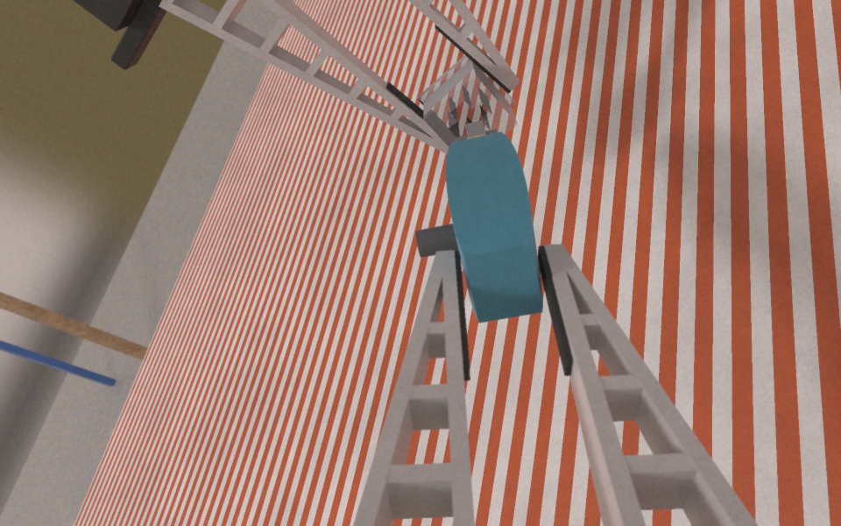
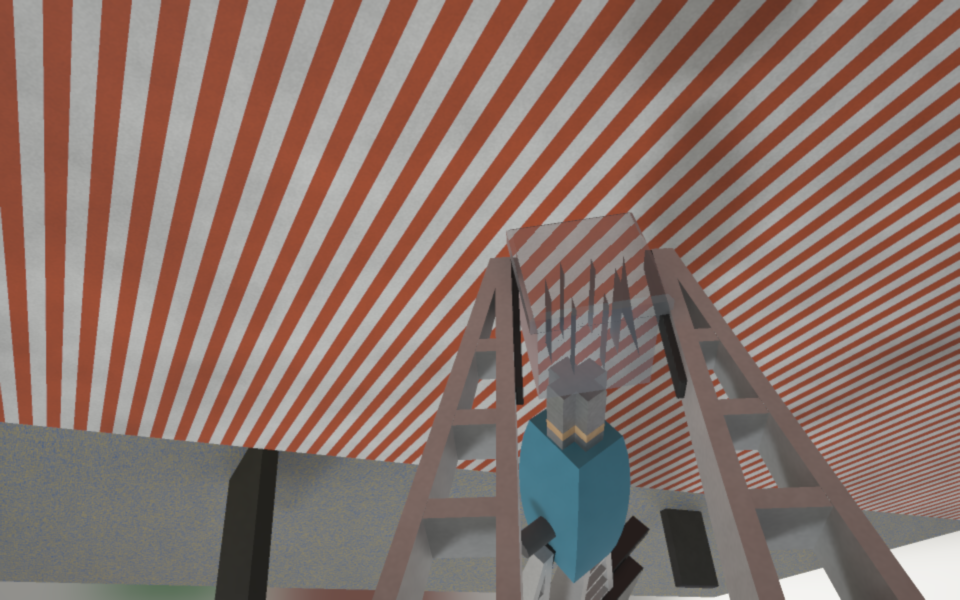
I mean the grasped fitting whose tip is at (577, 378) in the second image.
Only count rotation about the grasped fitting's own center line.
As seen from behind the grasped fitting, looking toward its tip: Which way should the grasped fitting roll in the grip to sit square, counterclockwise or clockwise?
clockwise
